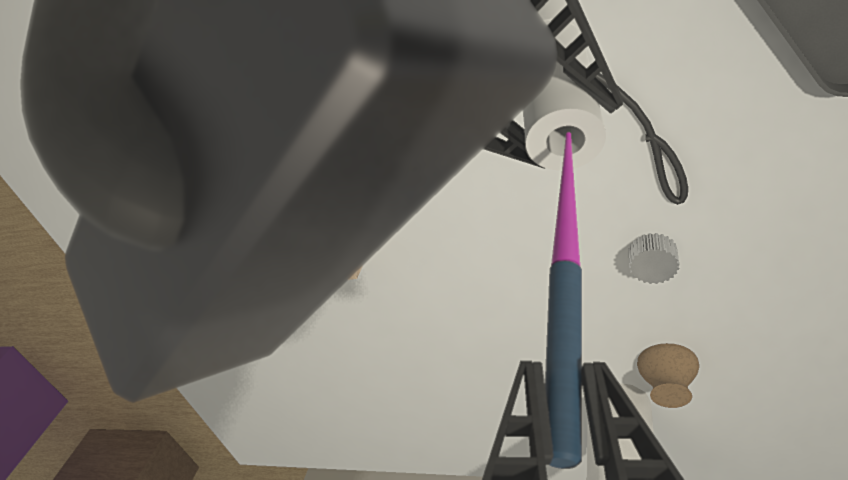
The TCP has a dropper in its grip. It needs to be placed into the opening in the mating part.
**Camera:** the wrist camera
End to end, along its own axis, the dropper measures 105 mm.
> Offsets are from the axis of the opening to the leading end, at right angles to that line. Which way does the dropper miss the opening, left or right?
right
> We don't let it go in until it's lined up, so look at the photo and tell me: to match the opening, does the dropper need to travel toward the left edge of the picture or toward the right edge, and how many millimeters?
Toward the left edge, 1 mm
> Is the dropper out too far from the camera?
No
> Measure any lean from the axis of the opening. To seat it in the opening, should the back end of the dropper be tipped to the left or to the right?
right
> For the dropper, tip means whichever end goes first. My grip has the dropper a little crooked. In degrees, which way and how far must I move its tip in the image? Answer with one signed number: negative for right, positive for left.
7.1°
